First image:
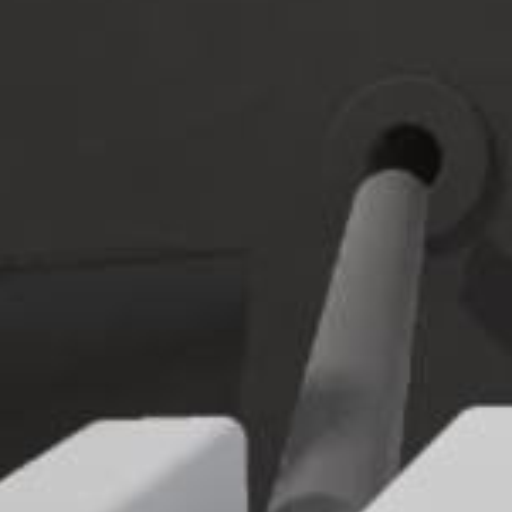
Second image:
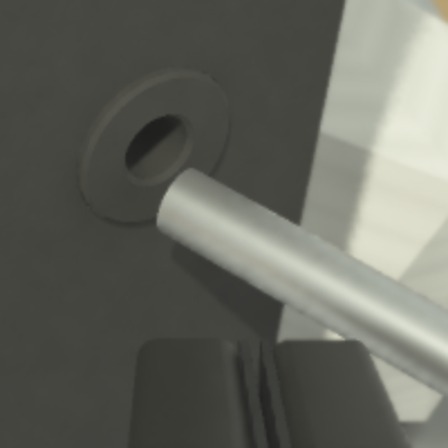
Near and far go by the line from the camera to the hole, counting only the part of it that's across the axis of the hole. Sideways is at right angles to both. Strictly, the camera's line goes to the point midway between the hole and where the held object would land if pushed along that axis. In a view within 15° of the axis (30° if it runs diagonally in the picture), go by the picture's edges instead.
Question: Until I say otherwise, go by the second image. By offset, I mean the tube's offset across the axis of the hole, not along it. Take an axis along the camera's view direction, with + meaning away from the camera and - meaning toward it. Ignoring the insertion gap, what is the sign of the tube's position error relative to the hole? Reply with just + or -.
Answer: +
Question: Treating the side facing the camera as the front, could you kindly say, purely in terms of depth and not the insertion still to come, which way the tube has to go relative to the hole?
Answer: Toward the front
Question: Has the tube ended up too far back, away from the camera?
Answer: Yes
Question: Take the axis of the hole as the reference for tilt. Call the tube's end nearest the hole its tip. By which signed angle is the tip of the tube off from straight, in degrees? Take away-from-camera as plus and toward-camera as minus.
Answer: -16°
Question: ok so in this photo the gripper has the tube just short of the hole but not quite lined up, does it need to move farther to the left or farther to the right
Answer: farther to the right
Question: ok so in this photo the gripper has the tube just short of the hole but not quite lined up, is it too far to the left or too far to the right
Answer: too far to the left
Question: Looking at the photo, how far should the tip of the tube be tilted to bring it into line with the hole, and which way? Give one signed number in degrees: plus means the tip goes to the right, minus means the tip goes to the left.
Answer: 15°
